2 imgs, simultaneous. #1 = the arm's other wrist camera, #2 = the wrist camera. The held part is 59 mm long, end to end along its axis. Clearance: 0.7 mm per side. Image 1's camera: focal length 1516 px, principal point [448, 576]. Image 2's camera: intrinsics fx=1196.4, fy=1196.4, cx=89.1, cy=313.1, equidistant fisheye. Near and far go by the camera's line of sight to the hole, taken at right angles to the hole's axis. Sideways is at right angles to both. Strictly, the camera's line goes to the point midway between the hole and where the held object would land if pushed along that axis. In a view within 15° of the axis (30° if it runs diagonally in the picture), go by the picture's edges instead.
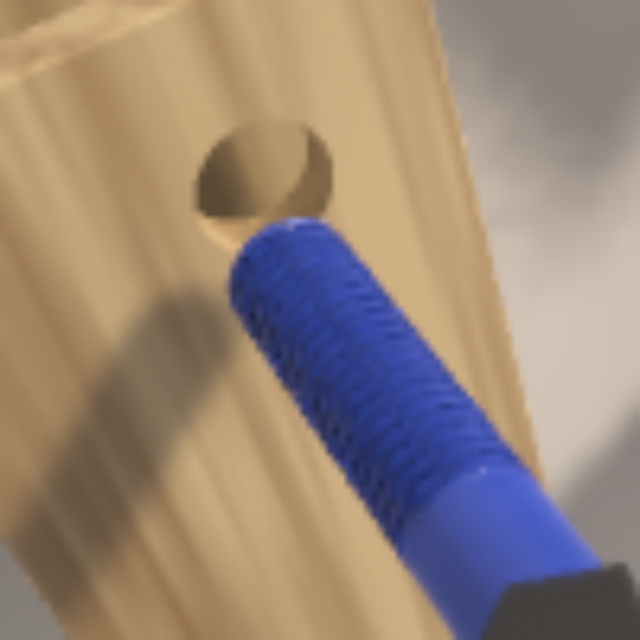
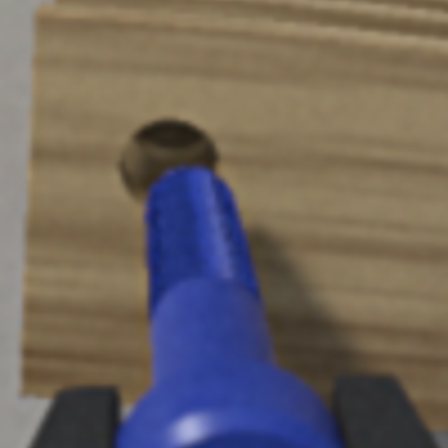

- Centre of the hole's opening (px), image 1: [265, 188]
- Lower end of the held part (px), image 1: [287, 273]
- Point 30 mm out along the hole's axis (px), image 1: [430, 401]
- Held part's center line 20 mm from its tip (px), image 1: [403, 431]
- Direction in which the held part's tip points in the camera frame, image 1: [-0.45, -0.65, 0.62]
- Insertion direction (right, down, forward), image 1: [-0.43, -0.62, 0.66]
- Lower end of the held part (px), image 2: [190, 208]
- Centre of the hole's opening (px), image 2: [170, 167]
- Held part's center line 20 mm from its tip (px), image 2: [201, 282]
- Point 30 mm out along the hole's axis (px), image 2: [164, 271]
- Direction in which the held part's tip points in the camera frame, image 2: [0.03, -0.42, 0.91]
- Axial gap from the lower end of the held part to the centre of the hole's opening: 8 mm
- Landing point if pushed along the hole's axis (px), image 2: [190, 185]
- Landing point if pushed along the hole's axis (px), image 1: [252, 225]

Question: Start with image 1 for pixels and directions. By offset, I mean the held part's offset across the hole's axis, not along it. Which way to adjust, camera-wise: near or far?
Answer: Near.

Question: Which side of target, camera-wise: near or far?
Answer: Far.

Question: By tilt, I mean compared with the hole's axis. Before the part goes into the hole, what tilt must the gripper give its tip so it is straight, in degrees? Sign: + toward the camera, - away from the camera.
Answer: -3°

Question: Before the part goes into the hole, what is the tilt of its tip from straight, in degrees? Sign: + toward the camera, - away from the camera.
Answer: +3°

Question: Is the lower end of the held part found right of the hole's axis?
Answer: No

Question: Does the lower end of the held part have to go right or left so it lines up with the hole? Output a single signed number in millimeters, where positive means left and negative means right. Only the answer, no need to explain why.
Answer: -3
